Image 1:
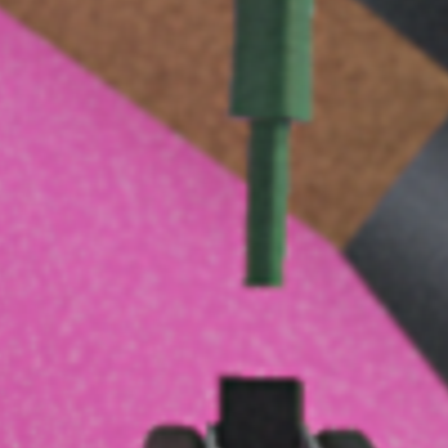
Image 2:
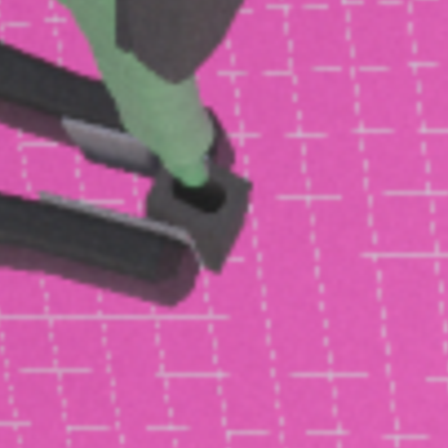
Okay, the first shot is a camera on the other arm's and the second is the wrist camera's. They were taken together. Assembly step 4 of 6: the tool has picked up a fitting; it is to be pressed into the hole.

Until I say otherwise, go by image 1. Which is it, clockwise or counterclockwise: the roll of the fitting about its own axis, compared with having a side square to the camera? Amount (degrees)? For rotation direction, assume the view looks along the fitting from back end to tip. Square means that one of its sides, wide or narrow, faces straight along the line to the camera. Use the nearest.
Unclear from this view: somewhere between 51 deg clockwise and 16 deg clockwise. I'd look again from closer, or from another side.

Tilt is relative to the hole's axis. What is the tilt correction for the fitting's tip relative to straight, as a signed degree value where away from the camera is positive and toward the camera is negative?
-8°

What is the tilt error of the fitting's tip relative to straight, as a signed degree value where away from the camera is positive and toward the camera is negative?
+8°

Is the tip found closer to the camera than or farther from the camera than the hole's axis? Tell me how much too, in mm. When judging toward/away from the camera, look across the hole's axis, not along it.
Closer, 1.8 mm
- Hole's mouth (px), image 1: (263, 378)
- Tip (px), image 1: (263, 289)
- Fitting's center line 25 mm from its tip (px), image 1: (272, 22)
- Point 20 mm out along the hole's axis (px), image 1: (272, 173)
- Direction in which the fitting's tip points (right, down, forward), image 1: [-0.03, 0.99, 0.13]
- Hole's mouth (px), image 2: (198, 191)
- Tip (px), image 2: (185, 166)
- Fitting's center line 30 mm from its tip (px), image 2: (149, 79)
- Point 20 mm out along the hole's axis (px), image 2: (201, 150)
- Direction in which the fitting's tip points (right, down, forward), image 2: [0.12, 0.21, 0.97]
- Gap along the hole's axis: 8.5 mm
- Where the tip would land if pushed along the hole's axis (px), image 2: (184, 183)
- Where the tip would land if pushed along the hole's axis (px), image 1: (259, 377)
